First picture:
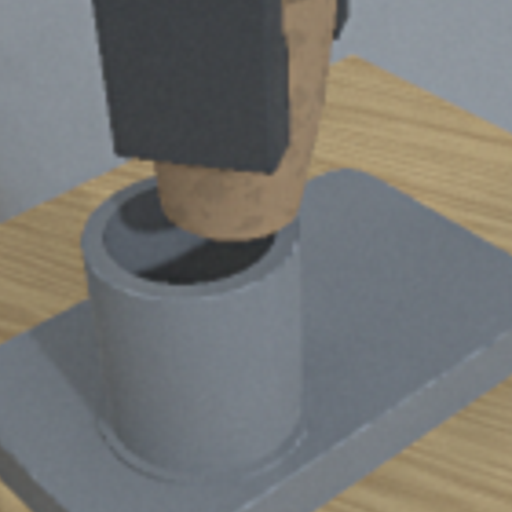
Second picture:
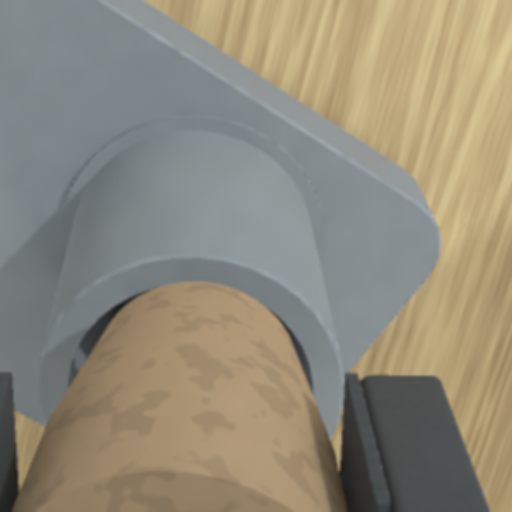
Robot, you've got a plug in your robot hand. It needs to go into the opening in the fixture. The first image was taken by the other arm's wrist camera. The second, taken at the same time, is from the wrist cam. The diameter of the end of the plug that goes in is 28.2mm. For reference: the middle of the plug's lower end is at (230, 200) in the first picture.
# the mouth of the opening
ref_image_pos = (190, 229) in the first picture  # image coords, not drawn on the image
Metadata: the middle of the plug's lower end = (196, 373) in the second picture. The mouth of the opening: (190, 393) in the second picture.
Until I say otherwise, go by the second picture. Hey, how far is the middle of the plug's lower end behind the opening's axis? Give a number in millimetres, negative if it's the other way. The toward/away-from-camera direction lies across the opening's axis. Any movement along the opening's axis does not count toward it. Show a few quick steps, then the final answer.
The second picture: leading end at (196, 373), opening at (190, 393)
The first picture: leading end at (230, 200), opening at (190, 229)
Let g be the gap along the axis, d the offset away from the second picture's camera, and s the offset to the right in the second picture
s ≈ 0.7 mm
In the second picture it looks -2.1 mm out along the axis: 0.56 g + 0.83 d = -2.1
In the first picture it looks 4.2 mm out along the axis: 0.81 g + 0.21 d - 0.55 s = 4.2
Solving: g = 7.7 mm, d = -7.7 mm
Final answer: -7.7

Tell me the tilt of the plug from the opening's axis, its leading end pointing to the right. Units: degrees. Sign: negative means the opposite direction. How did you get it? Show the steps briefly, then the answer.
Leading end at (196, 373)
20 mm back along its center line: (186, 486)
If it were straight, that would be at (196, 495)
The difference has a component of 10.1 px to the left
At about 10.83 px/mm, that's 10.1 / 10.83 = 0.9 mm
Its tail end leans asin(0.9 / 20) = 3° that way, so its leading end points to the right
Final answer: 3

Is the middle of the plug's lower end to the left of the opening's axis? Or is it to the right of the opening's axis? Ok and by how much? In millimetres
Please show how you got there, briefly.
Leading end at (196, 373), opening at (190, 393)
Gap along the axis ≈ 7.7 mm
Pushed straight in, it lands at (196, 336)
Its miss has a component of 6.2 px to the right
Scale that way ≈ 8.52 px/mm
Offset = 6.2 / 8.52 = 0.7 mm
Final answer: Right, 0.7 mm

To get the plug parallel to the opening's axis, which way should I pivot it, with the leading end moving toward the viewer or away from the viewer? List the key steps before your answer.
If it were straight, the plug would be seen about 33° from end-on
It's seen about 31° from end-on
Its tail end leans 33 - 31 = 2° toward the viewer, so its leading end points away from the viewer
Final answer: Toward

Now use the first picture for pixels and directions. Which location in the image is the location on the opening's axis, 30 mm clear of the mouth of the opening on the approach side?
(176, 67)

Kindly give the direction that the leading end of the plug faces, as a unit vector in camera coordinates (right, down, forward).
[0.00, 0.76, 0.65]

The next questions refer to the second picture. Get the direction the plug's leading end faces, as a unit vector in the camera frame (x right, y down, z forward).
[0.07, -0.28, 0.96]

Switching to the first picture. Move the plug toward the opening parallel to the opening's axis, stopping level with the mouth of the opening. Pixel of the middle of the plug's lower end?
(233, 238)

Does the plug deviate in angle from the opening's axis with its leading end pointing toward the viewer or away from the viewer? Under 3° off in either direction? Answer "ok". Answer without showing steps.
ok

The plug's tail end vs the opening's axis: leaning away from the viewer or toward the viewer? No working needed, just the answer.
Away
